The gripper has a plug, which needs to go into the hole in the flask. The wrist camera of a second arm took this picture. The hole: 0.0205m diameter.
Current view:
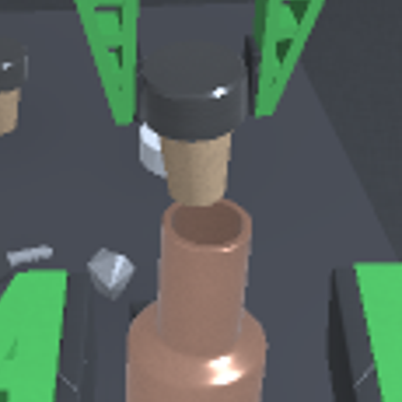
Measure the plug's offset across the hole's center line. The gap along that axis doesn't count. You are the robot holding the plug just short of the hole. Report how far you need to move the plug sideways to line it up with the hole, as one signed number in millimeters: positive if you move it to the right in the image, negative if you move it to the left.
+3.6 mm
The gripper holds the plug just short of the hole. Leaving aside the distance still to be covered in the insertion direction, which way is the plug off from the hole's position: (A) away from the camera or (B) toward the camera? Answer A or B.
A
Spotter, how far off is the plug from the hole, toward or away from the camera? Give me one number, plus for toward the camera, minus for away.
-2.9 mm
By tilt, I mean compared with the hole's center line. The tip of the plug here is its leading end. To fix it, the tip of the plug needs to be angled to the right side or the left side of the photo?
It needs to be angled to the left side.
